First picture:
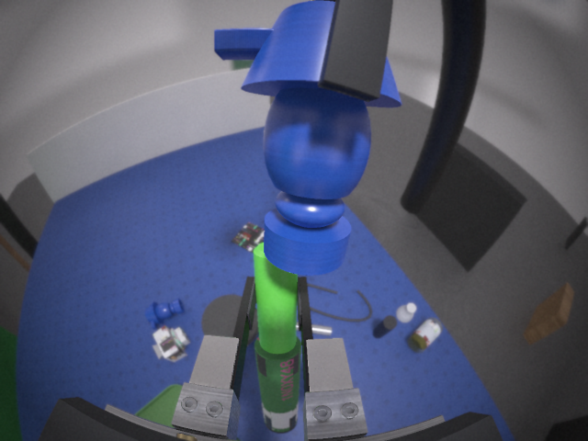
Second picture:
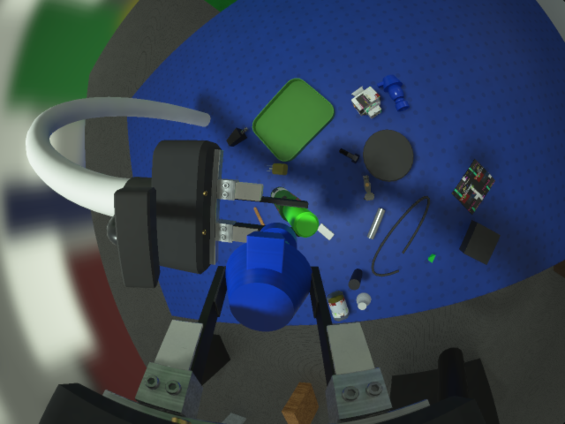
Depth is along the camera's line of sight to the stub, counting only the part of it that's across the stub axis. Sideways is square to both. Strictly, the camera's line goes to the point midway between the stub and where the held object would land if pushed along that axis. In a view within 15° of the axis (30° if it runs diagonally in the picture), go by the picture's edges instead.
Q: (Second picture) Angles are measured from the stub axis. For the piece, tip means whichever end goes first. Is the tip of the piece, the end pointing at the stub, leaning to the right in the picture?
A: Yes
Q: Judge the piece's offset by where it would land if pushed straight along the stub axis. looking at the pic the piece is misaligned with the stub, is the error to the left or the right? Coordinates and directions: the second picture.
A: to the left
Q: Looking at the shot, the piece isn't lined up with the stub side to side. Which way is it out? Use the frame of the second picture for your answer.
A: Left
